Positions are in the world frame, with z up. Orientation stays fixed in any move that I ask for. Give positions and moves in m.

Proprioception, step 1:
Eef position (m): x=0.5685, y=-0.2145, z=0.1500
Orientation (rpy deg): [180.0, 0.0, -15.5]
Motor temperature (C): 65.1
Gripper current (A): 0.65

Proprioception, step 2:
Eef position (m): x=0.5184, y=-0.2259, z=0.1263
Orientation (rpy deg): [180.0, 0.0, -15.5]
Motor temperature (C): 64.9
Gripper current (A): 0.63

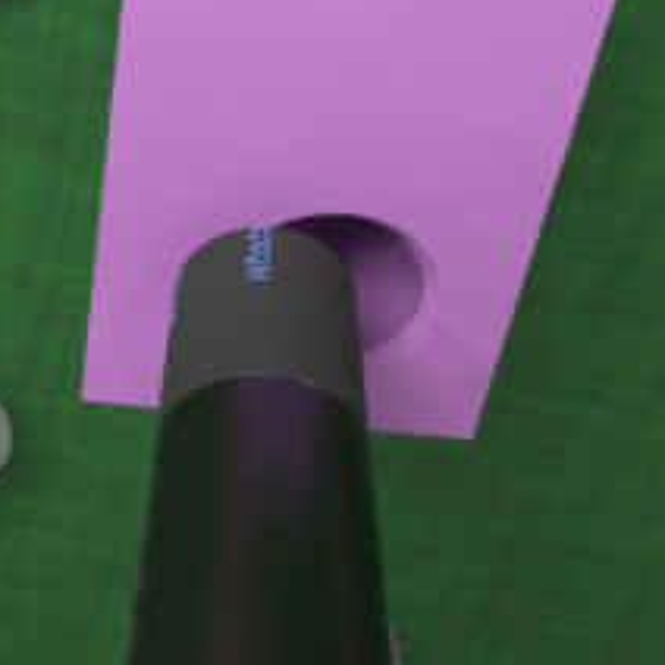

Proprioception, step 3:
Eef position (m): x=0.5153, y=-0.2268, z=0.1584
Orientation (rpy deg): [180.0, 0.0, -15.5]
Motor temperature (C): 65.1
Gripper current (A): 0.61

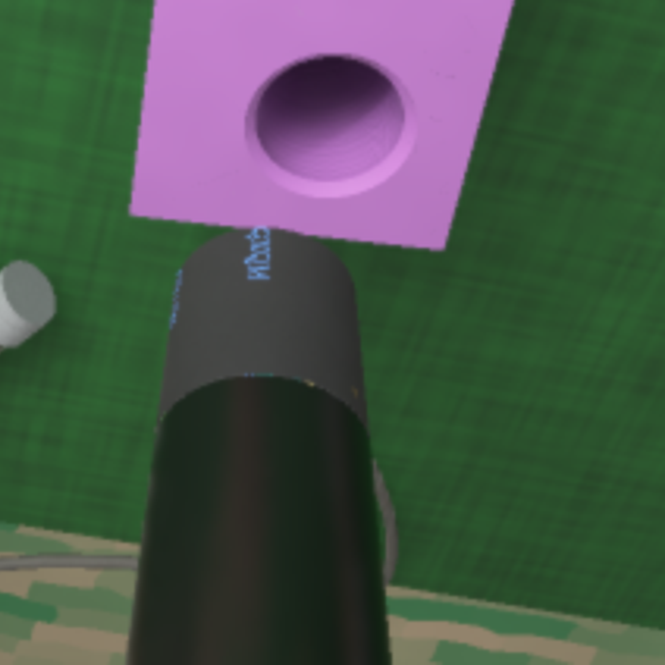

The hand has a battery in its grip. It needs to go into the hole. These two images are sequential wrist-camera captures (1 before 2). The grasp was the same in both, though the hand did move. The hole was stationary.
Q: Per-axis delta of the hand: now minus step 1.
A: x=-0.0532, y=-0.0123, z=0.0084

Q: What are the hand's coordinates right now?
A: x=0.5153, y=-0.2268, z=0.1584

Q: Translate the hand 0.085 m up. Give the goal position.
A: x=0.5153, y=-0.2268, z=0.2434
